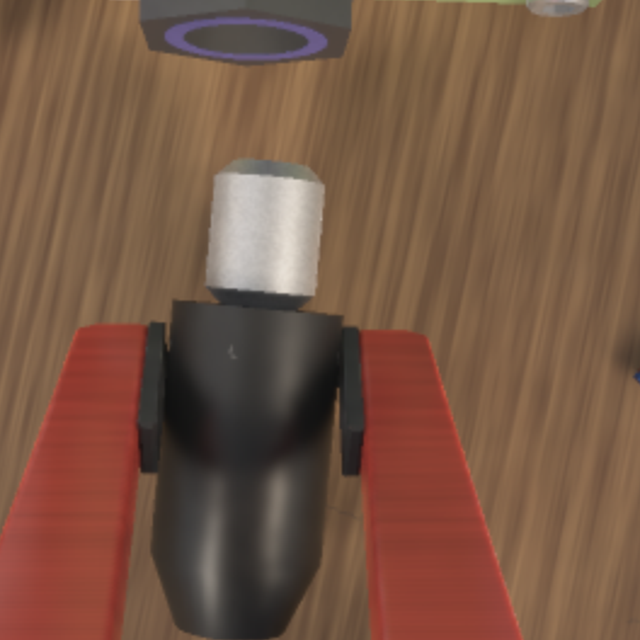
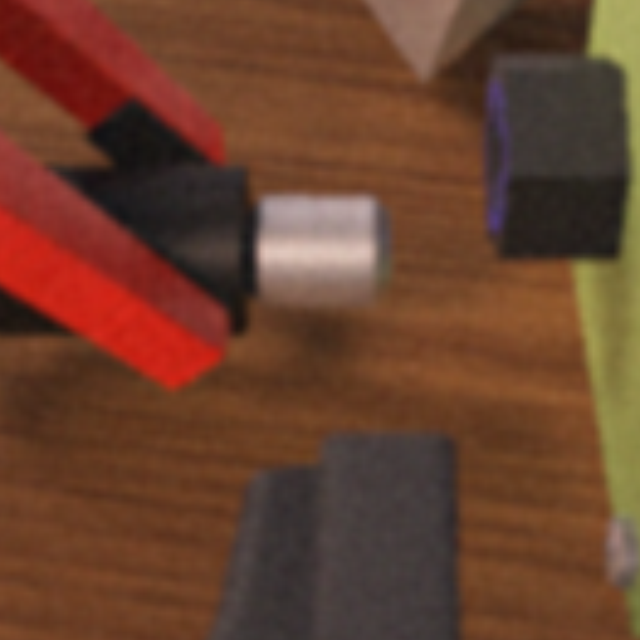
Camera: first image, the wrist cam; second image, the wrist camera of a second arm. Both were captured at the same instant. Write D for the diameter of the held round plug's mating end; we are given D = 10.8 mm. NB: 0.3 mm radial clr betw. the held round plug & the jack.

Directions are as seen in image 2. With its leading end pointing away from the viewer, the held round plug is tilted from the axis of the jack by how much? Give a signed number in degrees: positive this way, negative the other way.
-4.8

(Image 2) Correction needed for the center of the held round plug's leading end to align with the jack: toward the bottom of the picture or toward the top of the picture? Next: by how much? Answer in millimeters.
9 mm up

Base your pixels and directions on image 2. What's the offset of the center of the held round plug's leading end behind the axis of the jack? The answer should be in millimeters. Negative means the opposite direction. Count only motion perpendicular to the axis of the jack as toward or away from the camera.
5

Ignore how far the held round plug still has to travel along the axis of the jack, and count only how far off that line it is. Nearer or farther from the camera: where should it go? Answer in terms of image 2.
nearer
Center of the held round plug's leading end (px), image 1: (271, 164)
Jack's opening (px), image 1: (246, 40)
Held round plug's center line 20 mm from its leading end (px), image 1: (253, 368)
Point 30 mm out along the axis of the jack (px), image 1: (238, 374)
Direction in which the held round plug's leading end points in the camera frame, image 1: [0.09, -1.00, -0.02]
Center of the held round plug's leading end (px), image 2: (390, 252)
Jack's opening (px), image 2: (495, 156)
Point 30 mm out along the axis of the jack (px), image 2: (179, 155)
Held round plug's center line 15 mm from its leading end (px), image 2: (236, 251)
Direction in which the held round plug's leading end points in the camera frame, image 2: [1.00, 0.01, 0.00]
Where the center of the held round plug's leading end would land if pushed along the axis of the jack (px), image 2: (489, 253)
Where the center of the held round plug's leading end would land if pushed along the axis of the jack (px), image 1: (273, 66)
